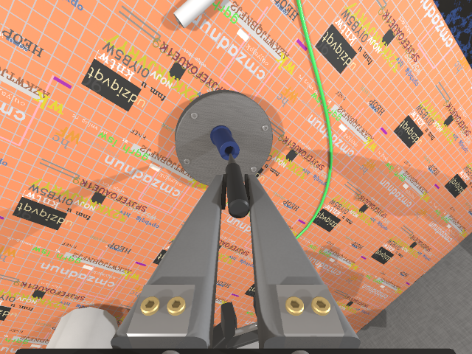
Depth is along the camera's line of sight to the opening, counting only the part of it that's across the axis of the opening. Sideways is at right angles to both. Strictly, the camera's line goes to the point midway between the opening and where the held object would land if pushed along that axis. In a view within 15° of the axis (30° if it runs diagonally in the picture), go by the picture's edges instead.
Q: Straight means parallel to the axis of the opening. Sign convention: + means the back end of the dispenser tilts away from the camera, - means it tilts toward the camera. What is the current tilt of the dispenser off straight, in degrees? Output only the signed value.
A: -10

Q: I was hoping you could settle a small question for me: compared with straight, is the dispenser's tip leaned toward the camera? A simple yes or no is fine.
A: No

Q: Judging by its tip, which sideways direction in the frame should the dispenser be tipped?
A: Left

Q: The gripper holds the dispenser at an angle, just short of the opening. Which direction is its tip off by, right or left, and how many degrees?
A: Right, 6 degrees
